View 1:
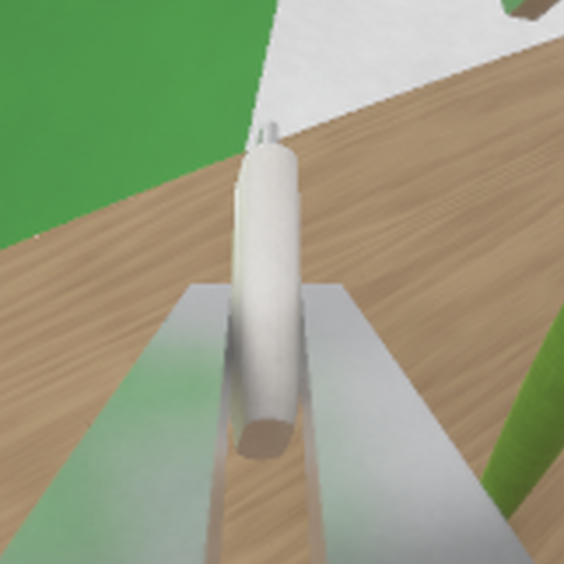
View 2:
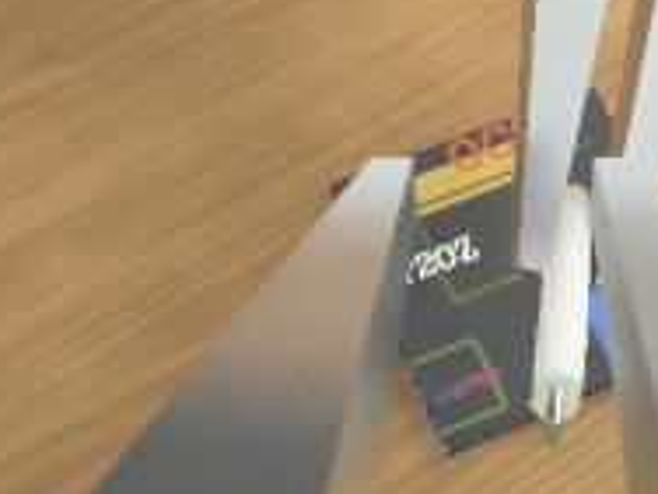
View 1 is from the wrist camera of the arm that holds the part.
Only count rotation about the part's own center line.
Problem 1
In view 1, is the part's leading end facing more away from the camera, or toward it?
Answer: away

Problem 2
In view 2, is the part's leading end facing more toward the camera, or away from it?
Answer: toward
